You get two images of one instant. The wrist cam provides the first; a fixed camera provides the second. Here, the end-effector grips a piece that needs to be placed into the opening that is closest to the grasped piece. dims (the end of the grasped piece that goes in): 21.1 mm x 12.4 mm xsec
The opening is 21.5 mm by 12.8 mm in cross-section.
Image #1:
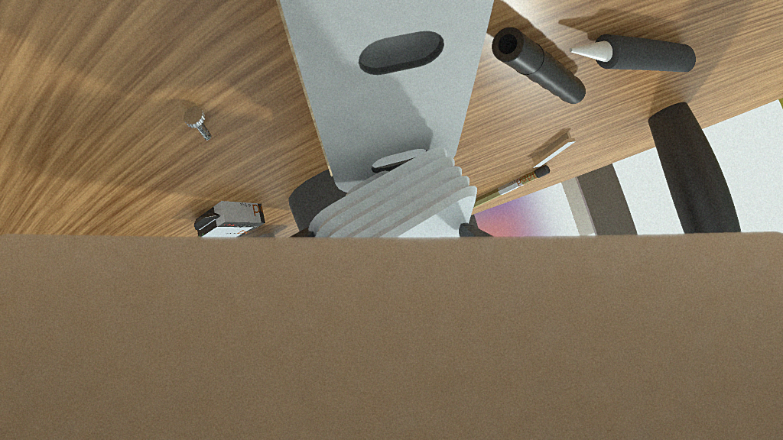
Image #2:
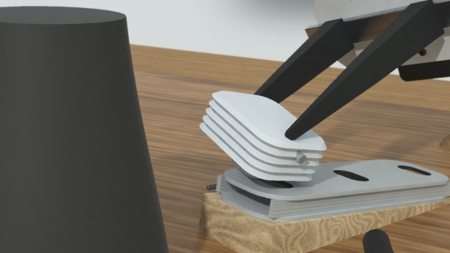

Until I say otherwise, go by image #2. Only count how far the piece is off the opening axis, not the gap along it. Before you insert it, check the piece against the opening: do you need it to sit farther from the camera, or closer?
Closer
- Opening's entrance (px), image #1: (400, 161)
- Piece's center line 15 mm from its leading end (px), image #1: (388, 216)

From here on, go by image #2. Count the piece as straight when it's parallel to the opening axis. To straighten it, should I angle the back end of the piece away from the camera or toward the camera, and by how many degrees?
Away from the camera, 9 degrees

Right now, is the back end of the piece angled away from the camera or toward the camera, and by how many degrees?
Toward the camera, 9 degrees
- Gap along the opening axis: 3.4 mm
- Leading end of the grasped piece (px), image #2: (247, 168)

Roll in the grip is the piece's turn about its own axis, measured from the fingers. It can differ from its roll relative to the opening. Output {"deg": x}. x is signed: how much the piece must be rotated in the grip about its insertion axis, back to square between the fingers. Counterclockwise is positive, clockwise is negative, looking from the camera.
{"deg": -3}

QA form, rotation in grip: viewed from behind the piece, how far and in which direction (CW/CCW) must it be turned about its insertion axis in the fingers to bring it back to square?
3° CW
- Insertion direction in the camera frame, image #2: [-0.14, 0.97, 0.18]
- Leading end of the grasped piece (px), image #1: (368, 186)

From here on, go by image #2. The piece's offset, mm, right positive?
-14.6 mm

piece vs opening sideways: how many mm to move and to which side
14.6 mm, right
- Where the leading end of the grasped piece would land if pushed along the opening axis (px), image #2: (246, 175)
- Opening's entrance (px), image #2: (274, 181)

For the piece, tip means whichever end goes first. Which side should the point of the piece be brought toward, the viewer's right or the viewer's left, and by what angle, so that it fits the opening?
The viewer's right, 15°

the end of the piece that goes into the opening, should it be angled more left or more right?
right
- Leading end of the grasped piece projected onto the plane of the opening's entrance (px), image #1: (365, 178)
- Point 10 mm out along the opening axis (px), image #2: (277, 162)
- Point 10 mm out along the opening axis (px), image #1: (408, 185)
